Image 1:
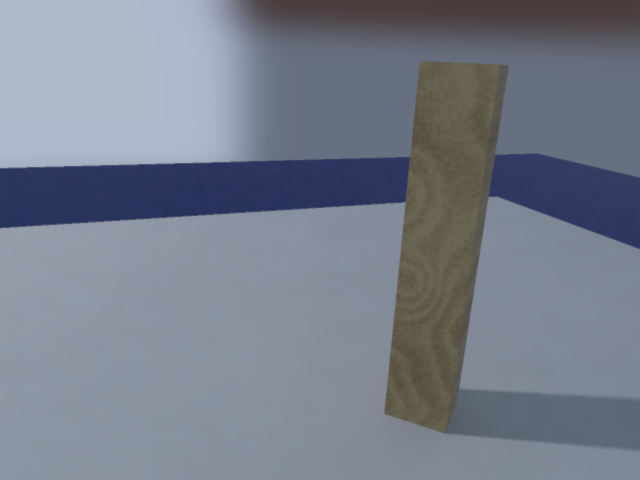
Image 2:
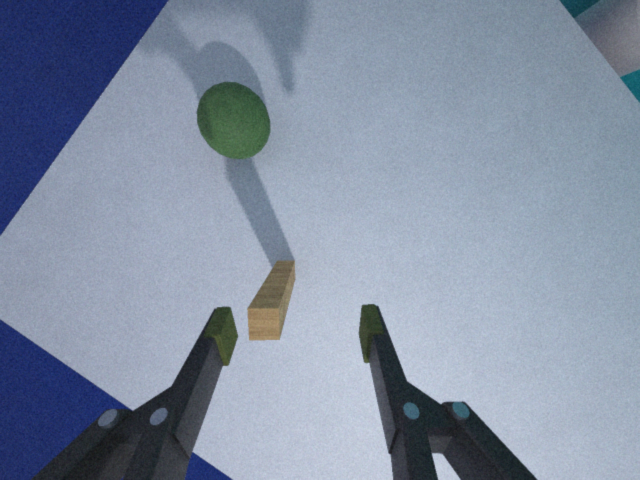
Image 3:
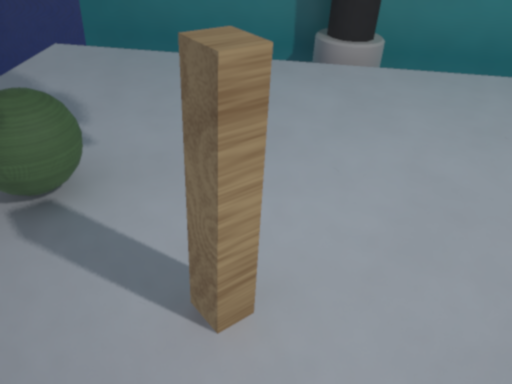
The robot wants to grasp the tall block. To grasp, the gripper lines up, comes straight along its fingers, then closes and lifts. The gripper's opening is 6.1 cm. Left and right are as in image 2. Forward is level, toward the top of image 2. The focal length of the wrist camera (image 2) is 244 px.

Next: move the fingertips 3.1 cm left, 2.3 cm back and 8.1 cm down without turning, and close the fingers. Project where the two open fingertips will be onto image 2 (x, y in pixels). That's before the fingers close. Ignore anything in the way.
(231, 299) and (305, 298)

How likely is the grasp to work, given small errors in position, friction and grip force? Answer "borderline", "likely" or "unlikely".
likely
